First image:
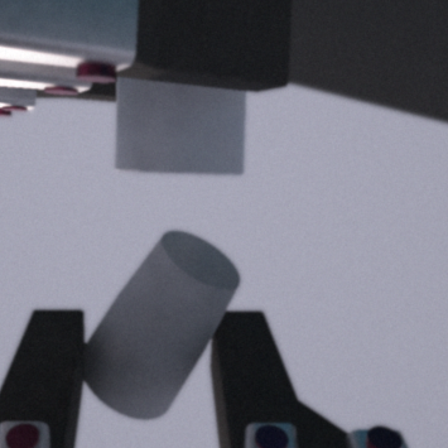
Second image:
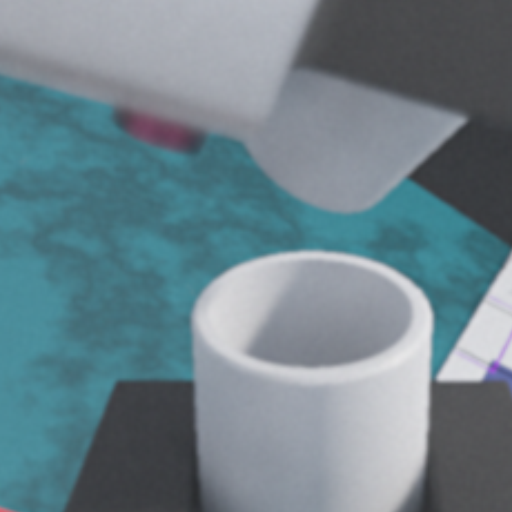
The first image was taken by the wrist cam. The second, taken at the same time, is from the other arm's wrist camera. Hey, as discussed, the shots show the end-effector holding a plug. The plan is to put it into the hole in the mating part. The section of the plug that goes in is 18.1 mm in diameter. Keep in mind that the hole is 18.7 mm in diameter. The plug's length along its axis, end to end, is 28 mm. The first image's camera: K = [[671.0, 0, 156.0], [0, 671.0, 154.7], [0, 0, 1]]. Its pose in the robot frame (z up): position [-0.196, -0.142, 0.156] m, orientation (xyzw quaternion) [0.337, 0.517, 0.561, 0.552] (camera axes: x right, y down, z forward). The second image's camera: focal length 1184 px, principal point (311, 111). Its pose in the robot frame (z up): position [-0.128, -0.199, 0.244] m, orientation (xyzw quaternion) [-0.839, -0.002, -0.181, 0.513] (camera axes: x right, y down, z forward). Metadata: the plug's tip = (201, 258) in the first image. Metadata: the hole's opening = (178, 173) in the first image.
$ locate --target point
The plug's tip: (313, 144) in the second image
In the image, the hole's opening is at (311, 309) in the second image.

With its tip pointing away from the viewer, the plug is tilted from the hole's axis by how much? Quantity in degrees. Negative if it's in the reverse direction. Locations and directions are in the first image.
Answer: -22
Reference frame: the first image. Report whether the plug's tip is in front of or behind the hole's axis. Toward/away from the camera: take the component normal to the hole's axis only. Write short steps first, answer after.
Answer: The first image: tip at (201, 258), hole at (178, 173)
The second image: tip at (313, 144), hole at (311, 309)
Let g be the gap along the axis, d the offset away from the first image's camera, and s the offset to the right in the first image
s ≈ 4.3 mm
In the first image it looks 14.3 mm out along the axis: 1.0 g = 14.3
In the second image it looks 0.1 mm across the axis (right is positive): 0.9 d - 0.44 s = 0.1
Solving: g = 14.3 mm, d = 2.2 mm
So: behind
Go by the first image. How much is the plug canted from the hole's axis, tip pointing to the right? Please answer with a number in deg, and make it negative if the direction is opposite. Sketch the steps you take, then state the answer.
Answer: Tip at (201, 258)
20 mm back along its center line: (146, 344)
If it were straight, that would be at (197, 377)
The difference has a component of 52.4 px to the left
At about 5.74 px/mm, that's 52.4 / 5.74 = 9.1 mm
Its tail end leans asin(9.1 / 20) = 27° that way, so its tip points to the right
So: 27
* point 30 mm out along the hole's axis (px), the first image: (172, 354)
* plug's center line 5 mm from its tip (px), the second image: (341, 108)
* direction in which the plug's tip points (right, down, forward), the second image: [-0.50, 0.66, 0.56]
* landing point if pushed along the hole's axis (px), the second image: (313, 282)
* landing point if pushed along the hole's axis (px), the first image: (204, 174)
